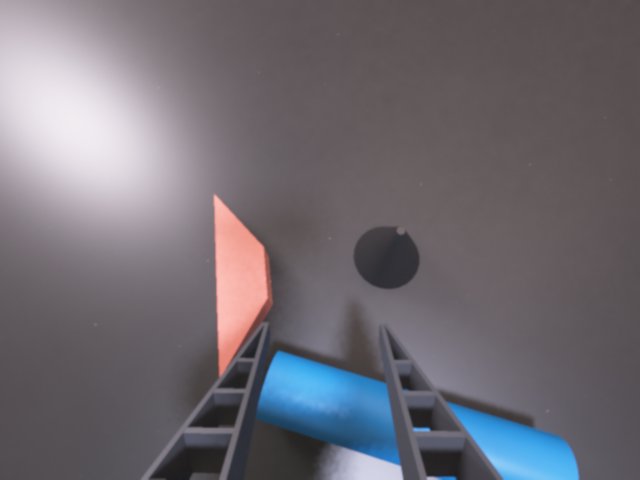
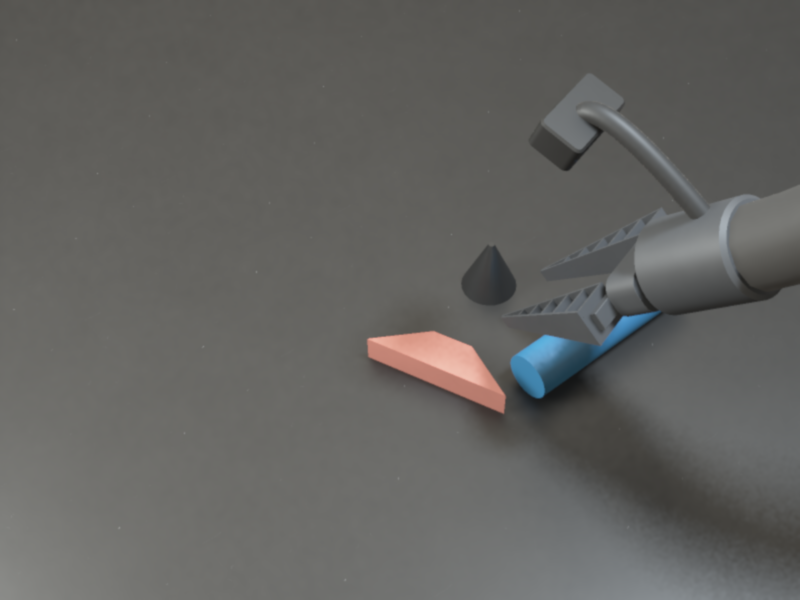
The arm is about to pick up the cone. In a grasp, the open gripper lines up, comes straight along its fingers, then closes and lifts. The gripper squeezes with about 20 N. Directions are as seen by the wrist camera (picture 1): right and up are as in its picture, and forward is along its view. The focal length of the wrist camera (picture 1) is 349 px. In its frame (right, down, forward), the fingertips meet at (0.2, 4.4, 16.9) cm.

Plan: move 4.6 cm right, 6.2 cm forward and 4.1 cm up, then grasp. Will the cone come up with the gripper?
Yes.
